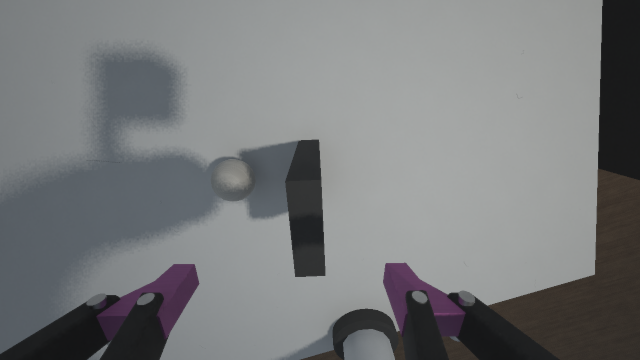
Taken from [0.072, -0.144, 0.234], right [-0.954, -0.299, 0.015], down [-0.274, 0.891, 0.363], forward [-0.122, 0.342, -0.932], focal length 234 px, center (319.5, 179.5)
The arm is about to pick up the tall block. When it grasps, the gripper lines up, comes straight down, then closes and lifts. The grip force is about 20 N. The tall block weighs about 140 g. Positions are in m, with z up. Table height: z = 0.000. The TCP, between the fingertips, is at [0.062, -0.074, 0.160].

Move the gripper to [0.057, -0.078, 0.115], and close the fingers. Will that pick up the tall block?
No.

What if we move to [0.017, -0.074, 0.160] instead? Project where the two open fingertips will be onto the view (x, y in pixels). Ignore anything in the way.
[303, 297] and [479, 296]

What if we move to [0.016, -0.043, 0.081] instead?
[298, 242] and [394, 242]

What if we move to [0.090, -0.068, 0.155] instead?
[131, 261] and [312, 260]

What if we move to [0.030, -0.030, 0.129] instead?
[266, 302] and [389, 301]
